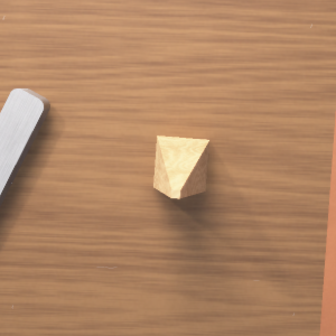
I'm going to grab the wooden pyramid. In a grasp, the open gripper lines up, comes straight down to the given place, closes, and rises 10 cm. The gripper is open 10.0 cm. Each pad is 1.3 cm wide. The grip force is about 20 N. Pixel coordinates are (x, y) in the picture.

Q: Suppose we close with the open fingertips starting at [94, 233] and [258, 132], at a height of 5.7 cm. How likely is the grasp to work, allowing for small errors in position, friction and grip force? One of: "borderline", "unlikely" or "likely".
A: likely
